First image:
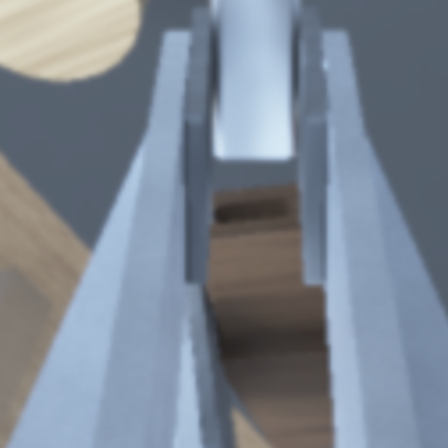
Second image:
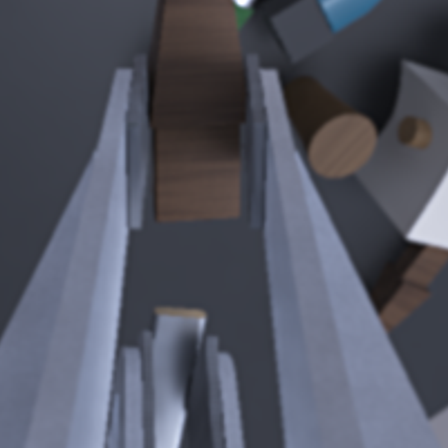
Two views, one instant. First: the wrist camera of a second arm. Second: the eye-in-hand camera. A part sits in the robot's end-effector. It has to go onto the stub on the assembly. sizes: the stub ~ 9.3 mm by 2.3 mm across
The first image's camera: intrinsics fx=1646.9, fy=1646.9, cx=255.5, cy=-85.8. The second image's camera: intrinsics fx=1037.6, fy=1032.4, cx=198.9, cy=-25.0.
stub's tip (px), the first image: [255, 150]
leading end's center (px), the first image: [252, 210]
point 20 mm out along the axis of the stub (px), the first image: [254, 261]
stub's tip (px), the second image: [179, 312]
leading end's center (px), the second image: [195, 209]
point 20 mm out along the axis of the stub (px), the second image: [199, 214]
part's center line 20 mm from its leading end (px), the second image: [195, 106]
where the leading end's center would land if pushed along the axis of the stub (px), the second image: [178, 293]
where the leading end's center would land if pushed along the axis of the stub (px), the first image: [252, 112]
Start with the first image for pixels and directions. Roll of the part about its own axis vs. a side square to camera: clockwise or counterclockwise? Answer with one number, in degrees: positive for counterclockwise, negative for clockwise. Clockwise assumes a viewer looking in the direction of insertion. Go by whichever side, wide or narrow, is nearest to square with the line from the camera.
+11.7
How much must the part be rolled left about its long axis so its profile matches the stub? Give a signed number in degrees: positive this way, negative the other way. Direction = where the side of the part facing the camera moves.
-0.9
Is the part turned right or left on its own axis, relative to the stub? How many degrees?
0.9° left
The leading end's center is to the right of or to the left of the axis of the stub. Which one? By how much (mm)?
0 mm
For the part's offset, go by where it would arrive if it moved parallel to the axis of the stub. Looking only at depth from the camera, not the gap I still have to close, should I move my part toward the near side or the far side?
Toward the near side.
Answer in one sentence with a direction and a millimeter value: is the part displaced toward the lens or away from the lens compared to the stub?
It is displaced 6 mm away from the lens.
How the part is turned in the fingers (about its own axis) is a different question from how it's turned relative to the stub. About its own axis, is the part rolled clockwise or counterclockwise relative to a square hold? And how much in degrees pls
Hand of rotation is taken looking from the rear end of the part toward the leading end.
7.2° counterclockwise
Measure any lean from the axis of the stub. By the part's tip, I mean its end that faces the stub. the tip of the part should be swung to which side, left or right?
right
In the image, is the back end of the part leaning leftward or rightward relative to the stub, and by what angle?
Rightward, 9.9°
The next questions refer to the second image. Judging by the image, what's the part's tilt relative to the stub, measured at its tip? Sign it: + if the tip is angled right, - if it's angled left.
9.7°
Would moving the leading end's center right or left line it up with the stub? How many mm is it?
1 mm right
